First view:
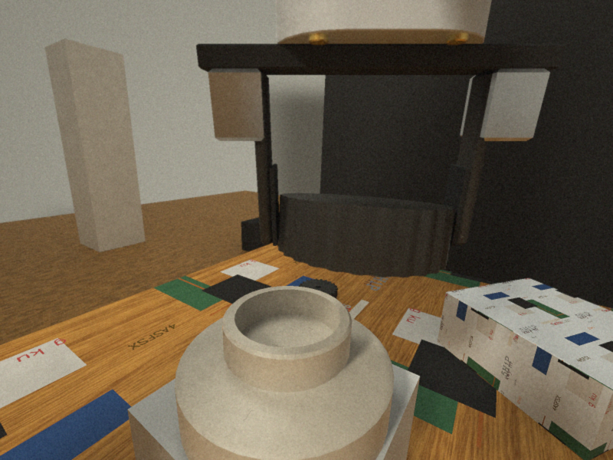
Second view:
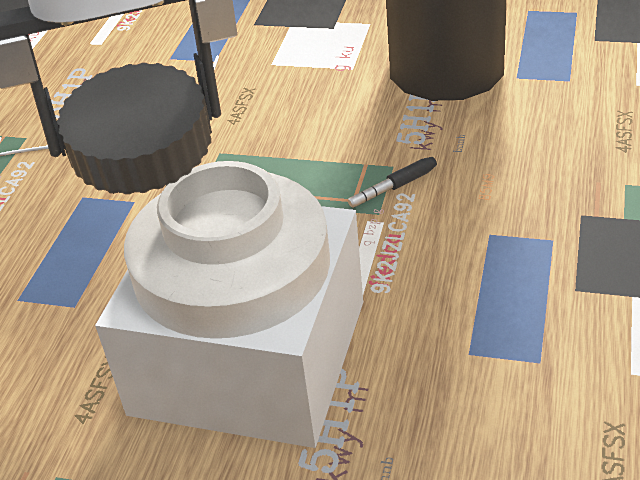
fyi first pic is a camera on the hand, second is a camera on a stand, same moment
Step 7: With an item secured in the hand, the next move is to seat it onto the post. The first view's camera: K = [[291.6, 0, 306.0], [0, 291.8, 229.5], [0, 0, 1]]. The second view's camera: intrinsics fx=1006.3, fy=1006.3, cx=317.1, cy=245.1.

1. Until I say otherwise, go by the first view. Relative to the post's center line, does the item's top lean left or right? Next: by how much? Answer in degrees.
2 degrees right
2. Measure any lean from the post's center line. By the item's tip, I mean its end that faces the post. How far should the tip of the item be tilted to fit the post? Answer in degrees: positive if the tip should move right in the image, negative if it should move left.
+2°
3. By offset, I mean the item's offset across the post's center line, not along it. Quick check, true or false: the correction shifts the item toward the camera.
False
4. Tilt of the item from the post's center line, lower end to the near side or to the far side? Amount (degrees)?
6 degrees to the near side
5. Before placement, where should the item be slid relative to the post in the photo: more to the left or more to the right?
It should be slid more to the left.
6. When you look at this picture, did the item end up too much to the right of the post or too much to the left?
right
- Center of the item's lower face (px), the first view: [358, 250]
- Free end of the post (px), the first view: [288, 313]
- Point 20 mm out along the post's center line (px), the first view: [288, 270]
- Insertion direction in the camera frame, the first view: [-0.03, 0.96, 0.27]
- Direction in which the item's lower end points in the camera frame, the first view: [-0.07, 0.98, 0.17]
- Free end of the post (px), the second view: [217, 197]
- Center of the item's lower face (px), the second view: [140, 143]
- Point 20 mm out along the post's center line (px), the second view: [210, 161]
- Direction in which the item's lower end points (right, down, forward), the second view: [0.09, 0.67, 0.74]
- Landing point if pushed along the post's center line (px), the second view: [156, 203]
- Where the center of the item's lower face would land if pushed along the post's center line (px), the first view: [351, 326]
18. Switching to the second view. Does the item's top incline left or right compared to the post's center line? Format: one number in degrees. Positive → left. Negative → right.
1
